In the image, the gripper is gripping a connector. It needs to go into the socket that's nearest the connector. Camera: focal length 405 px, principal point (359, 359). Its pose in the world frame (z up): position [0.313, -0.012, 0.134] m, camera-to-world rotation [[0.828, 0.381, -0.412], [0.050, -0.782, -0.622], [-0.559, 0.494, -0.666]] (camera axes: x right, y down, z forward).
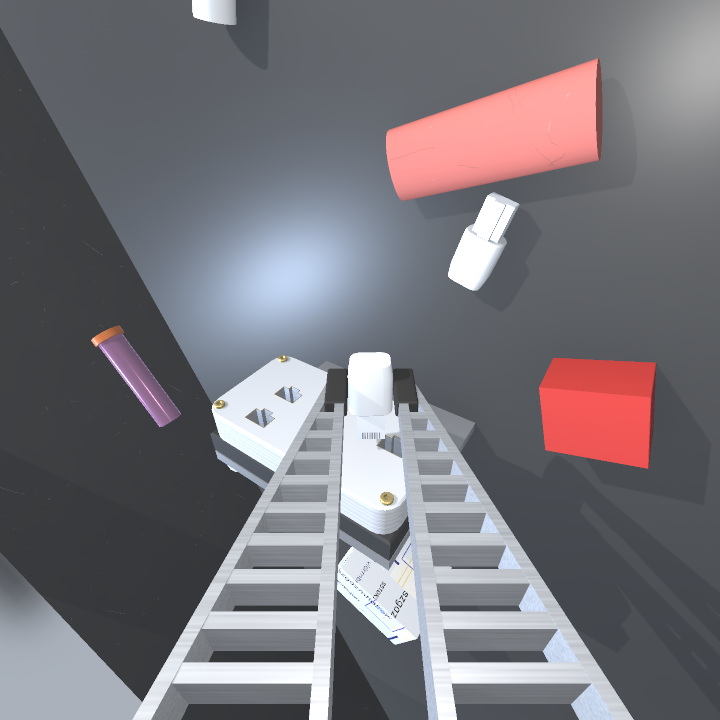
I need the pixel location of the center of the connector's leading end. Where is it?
(370, 434)
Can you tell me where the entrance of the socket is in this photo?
(393, 446)
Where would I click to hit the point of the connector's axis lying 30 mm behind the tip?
(370, 376)
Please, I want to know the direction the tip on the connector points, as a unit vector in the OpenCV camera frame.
[0.02, 0.84, 0.55]
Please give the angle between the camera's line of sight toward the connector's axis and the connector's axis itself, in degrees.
46°
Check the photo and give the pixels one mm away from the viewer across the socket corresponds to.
1.8
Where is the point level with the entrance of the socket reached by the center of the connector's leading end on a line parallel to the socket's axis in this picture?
(370, 445)
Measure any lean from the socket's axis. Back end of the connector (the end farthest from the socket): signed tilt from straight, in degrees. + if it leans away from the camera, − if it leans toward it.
3°
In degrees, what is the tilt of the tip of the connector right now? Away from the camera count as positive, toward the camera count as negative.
-3°
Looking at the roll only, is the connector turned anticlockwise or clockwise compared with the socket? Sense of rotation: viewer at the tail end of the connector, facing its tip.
Anticlockwise
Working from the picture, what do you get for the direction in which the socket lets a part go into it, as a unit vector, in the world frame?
[0.07, -1.00, 0.00]
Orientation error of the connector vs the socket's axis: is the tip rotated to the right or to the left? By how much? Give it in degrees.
Right, 1°
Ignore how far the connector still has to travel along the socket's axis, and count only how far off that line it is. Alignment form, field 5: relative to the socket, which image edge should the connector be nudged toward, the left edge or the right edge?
Right edge
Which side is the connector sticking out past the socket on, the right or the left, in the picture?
left
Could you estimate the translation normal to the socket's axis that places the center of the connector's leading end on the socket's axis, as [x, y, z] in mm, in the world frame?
[8.3, 0.5, -5.0]
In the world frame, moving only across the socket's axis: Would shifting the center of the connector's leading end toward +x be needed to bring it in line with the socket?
Yes
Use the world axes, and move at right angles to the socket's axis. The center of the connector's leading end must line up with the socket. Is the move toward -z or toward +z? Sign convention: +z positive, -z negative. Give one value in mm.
-5.0
